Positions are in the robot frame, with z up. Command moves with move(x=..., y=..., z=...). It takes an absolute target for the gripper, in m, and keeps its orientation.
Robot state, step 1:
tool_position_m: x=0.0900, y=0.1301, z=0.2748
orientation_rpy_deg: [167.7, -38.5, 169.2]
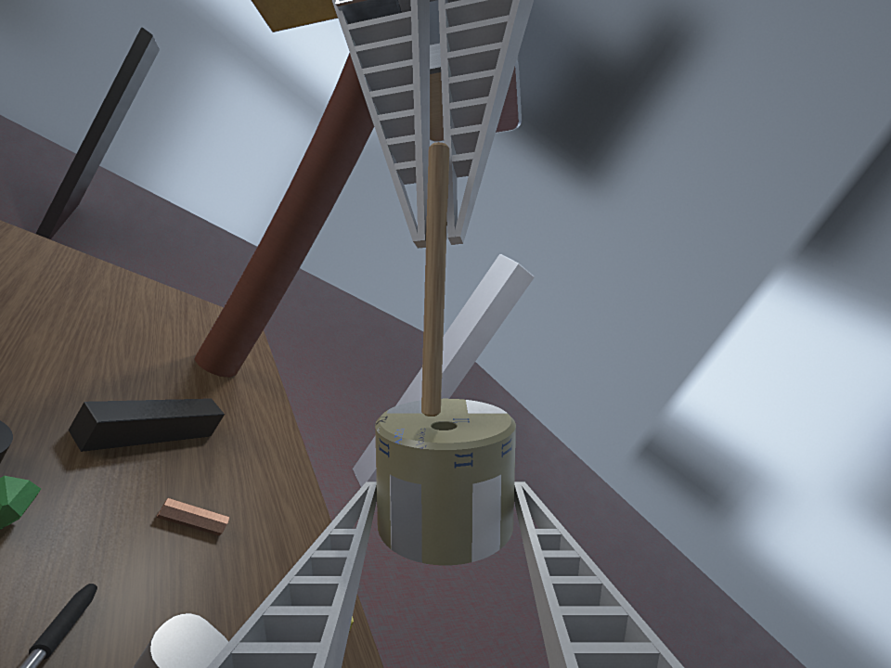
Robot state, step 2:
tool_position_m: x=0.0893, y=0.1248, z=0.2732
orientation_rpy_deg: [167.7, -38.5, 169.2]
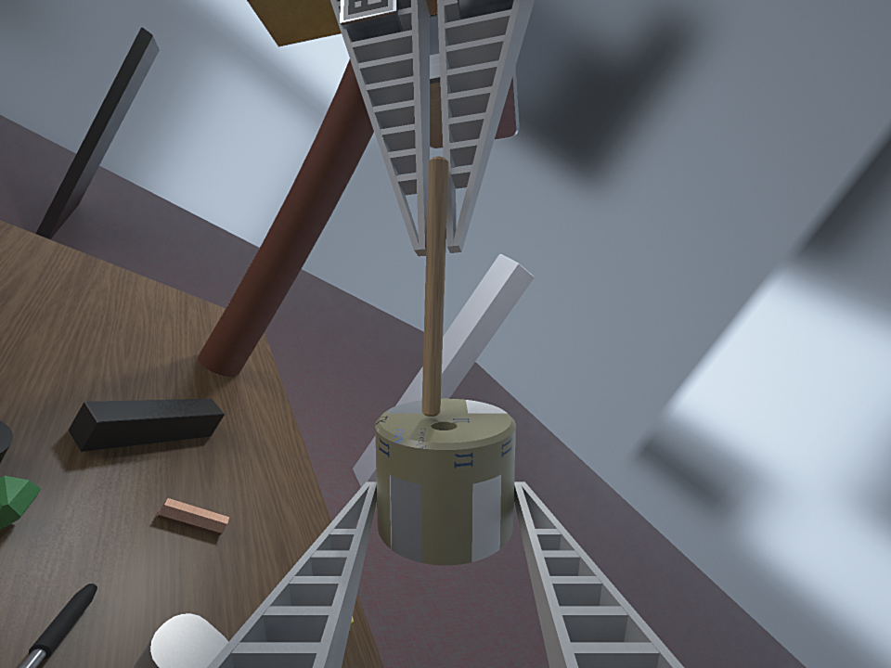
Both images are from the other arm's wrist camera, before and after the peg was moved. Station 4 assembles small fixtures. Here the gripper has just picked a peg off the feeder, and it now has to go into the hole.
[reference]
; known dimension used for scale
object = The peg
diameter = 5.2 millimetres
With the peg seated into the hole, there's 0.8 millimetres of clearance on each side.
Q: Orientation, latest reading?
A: [167.7, -38.5, 169.2]
